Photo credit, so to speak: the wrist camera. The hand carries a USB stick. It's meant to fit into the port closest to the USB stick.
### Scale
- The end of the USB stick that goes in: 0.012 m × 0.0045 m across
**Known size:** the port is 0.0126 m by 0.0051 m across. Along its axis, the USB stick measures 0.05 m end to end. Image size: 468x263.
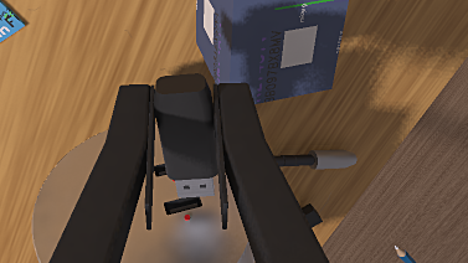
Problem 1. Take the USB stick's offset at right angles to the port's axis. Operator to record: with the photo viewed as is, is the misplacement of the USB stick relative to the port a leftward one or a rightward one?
Rightward

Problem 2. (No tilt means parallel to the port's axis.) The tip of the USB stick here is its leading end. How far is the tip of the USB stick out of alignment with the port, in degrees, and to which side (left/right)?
3 degrees, right

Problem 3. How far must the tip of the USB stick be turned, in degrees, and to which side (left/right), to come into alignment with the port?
3 degrees, left

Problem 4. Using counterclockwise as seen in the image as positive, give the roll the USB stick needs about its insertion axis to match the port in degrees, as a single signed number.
14

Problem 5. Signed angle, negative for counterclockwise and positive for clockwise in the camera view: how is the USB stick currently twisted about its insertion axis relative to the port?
14°
